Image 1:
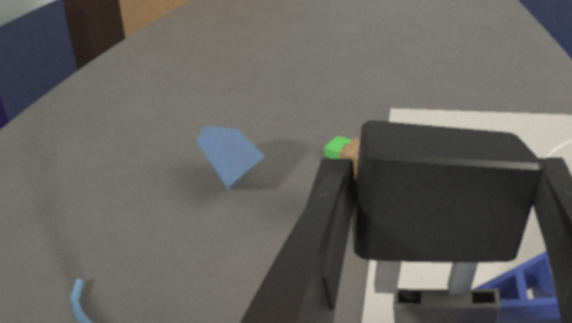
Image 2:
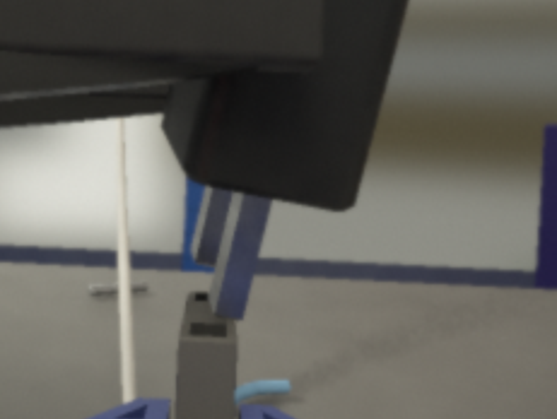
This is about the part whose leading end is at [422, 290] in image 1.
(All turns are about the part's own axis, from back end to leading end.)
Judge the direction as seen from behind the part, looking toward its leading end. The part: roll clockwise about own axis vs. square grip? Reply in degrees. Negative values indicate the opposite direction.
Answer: -9
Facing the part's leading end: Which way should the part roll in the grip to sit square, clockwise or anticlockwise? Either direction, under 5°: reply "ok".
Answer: Anticlockwise
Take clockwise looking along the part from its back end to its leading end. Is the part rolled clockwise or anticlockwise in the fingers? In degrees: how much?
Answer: Anticlockwise, 9°
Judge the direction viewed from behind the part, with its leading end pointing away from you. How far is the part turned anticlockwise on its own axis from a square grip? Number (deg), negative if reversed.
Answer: 9
